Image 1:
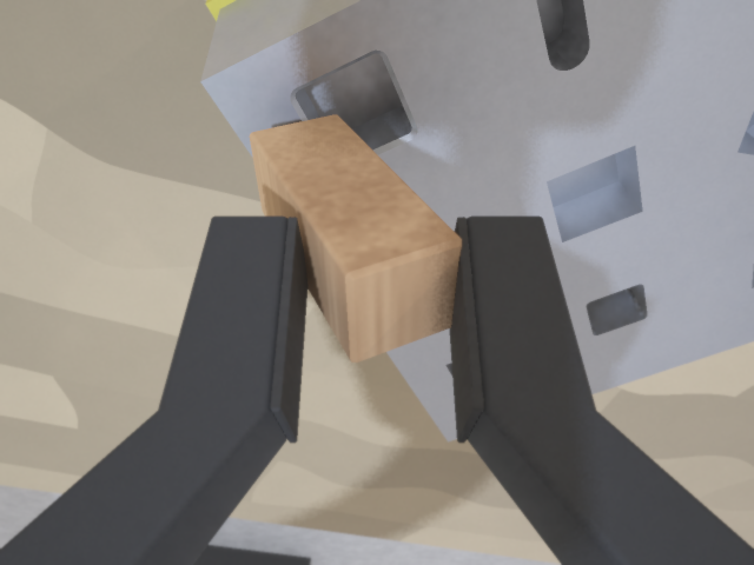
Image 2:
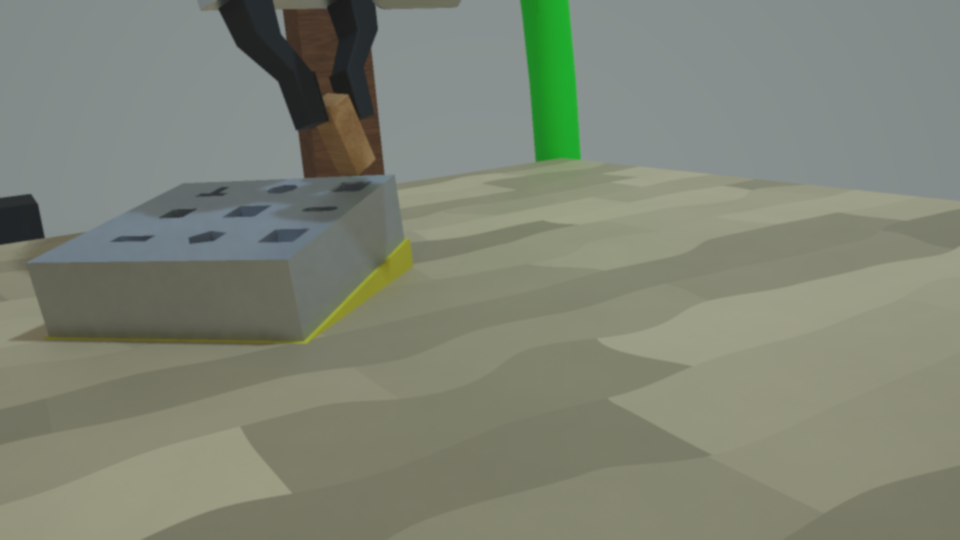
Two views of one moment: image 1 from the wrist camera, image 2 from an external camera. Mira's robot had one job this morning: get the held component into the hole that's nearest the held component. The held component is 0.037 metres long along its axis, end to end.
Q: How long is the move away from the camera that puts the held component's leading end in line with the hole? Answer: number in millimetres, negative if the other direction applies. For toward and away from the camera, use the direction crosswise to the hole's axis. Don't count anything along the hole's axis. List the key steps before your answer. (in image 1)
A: Image 1: leading end at (298, 163), hole at (356, 115)
Image 2: leading end at (357, 166), hole at (350, 186)
Let g be the gap along the axis, d the offset away from image 1's camera, and s the offset to the right in image 1
s ≈ -10.1 mm
In image 1 it looks 5.5 mm out along the axis: 0.45 g + 0.89 d + 0.1 s = 5.5
In image 2 it looks 9.0 mm out along the axis: 0.97 g + 0.18 d - 0.17 s = 9.0
Solving: g = 6.8 mm, d = 3.9 mm
So: -3.9
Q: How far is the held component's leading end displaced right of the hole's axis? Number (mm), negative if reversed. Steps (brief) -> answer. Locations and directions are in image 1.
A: Leading end at (298, 163), hole at (356, 115)
Gap along the axis ≈ 6.8 mm
Pushed straight in, it lands at (297, 142)
Its miss has a component of 60.8 px left
Scale that way ≈ 6.02 px/mm
Offset = 60.8 / 6.02 = 10.1 mm
So: -10.1
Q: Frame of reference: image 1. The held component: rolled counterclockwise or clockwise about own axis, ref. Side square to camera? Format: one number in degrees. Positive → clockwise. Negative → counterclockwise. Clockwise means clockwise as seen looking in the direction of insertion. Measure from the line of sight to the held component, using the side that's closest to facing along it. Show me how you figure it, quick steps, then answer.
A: Across its leading end, its midline runs from (259, 172) to (335, 154)
Square to the camera, that would run from (266, 188) to (330, 138)
So it's rolled about 27° clockwise
So: 27
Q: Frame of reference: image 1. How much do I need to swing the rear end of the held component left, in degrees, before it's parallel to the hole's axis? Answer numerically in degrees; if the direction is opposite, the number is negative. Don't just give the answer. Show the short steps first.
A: Leading end at (298, 163)
30 mm back along its center line: (381, 271)
If it were straight, that would be at (301, 293)
The difference has a component of 81.0 px right
At about 8.2 px/mm, that's 81.0 / 8.2 = 9.9 mm
Its rear end leans asin(9.9 / 30) = 19° that way, so its leading end points left
So: 19
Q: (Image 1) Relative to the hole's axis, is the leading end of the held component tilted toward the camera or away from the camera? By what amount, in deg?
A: away, 1°
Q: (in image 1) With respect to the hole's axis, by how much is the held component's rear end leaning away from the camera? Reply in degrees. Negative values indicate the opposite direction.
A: -1
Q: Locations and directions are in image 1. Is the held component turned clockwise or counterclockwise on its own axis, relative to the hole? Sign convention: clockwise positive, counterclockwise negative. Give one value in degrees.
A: 23
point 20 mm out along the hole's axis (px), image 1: (368, 181)
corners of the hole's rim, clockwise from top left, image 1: (292, 95), (380, 53), (414, 133), (335, 169)
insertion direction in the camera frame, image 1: [-0.12, -0.68, 0.72]
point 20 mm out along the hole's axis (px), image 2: (343, 145)
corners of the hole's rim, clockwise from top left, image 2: (329, 191), (342, 182), (371, 181), (359, 190)
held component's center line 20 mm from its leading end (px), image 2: (341, 131)
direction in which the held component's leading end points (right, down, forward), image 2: [0.29, 0.76, 0.58]
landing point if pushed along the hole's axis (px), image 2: (359, 180)
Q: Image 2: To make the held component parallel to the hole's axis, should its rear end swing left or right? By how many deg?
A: right, 13°
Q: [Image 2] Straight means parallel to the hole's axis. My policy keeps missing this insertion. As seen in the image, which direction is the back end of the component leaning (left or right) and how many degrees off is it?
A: Left, 13 degrees
